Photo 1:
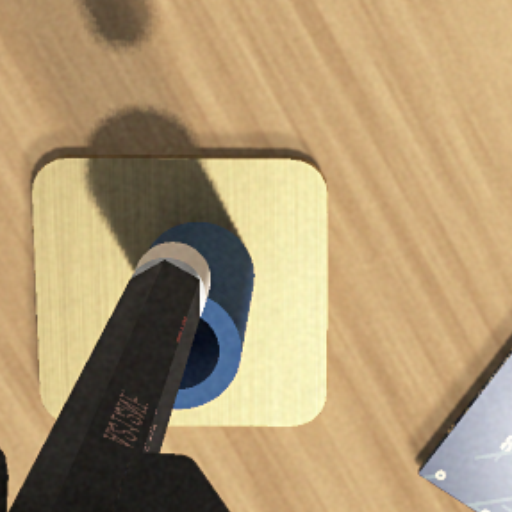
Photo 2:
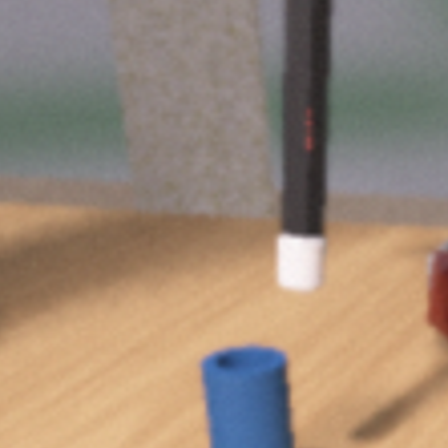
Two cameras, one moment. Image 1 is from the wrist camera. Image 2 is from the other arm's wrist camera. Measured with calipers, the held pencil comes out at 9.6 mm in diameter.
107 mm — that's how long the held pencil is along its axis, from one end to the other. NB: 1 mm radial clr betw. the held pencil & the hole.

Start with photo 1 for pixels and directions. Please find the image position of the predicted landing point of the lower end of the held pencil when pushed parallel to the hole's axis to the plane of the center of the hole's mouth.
x=183, y=246

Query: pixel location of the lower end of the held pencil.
x=173, y=277

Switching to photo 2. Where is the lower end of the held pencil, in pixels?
x=301, y=287

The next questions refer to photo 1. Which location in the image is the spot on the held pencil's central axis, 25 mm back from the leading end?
x=151, y=331

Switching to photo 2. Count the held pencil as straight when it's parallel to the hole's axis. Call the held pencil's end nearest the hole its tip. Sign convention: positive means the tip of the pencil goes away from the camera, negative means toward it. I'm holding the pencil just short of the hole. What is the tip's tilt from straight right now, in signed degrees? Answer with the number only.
-3

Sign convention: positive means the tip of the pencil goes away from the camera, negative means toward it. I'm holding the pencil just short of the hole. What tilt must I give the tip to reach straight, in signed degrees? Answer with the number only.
3

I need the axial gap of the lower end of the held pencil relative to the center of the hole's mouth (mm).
12

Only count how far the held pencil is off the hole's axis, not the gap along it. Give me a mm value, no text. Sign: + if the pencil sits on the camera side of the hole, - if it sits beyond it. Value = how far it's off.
-8

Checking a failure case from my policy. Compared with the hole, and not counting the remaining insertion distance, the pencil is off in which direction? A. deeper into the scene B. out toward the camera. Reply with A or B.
A

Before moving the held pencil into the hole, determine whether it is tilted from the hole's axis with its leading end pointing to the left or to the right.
left

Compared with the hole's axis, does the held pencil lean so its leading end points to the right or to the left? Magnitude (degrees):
6° left

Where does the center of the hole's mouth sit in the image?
x=244, y=359

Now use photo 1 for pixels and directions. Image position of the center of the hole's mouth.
x=177, y=350

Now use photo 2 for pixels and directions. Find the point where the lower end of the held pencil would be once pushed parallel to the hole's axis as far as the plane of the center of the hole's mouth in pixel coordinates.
x=305, y=343

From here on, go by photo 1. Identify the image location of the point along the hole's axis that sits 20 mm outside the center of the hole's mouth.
x=159, y=413

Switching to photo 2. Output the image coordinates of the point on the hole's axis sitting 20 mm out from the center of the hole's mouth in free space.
x=234, y=262

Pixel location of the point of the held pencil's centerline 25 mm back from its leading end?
x=304, y=161
